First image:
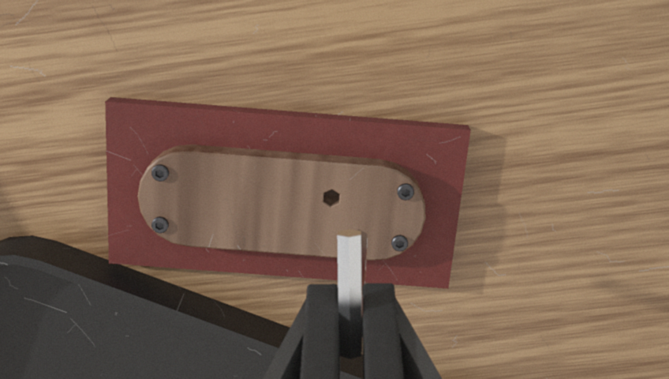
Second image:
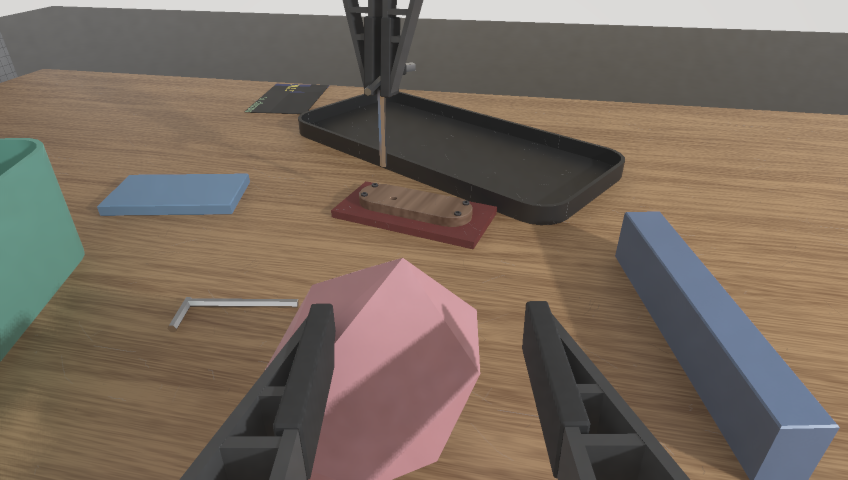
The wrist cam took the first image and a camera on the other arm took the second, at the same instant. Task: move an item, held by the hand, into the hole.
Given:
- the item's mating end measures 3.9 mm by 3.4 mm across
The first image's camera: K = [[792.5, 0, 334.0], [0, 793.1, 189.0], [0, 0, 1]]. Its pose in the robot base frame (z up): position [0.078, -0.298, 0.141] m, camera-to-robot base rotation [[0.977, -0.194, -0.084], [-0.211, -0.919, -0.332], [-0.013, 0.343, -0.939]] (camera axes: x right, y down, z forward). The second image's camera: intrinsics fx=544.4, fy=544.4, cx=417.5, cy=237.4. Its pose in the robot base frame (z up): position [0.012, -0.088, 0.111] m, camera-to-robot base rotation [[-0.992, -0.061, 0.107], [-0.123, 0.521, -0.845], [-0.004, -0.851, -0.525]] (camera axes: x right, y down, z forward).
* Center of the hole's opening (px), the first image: (331, 198)
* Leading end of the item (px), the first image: (359, 237)
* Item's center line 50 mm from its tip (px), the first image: (350, 341)
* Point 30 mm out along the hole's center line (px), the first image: (329, 251)
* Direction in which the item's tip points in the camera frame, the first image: [0.06, -0.26, 0.96]
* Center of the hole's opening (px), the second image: (393, 198)
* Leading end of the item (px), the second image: (383, 165)
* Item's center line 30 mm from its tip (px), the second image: (382, 116)
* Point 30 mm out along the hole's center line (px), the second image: (392, 149)
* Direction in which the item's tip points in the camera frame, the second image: [-0.01, 0.80, 0.60]
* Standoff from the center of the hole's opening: 18 mm
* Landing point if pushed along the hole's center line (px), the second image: (384, 195)
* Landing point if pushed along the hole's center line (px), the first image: (358, 206)

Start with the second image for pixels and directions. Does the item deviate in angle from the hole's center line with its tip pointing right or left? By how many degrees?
Left, 0.5°

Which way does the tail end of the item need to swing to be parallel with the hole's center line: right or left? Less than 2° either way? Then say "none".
none

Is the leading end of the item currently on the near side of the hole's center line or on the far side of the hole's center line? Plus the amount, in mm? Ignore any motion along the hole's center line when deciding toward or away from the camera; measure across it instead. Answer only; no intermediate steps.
Far side, 4 mm

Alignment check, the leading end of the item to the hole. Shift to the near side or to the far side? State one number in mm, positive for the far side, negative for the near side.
-4

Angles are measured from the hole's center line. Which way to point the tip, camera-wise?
Toward the camera.

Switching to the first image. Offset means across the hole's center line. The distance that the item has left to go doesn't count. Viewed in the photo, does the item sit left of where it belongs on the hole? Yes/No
No
